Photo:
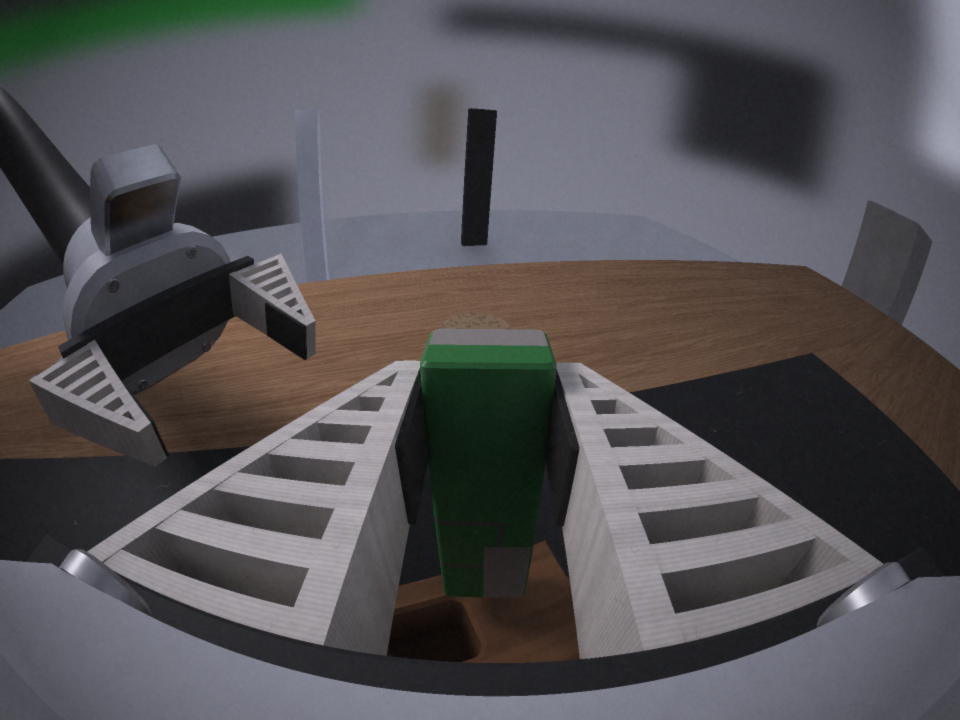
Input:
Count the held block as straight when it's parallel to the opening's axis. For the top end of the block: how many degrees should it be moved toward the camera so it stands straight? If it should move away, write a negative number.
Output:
+7°

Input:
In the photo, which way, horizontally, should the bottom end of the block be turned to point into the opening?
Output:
Left

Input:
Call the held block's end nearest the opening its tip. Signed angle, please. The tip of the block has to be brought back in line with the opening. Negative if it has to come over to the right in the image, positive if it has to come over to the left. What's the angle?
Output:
4°

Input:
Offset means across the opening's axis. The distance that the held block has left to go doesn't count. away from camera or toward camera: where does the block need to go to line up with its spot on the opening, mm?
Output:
toward camera, 15 mm

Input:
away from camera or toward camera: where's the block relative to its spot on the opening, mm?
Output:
away from camera, 15 mm

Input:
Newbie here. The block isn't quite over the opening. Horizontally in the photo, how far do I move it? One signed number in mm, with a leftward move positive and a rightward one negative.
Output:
+13 mm

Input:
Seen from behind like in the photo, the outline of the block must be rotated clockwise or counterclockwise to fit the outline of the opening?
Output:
counterclockwise
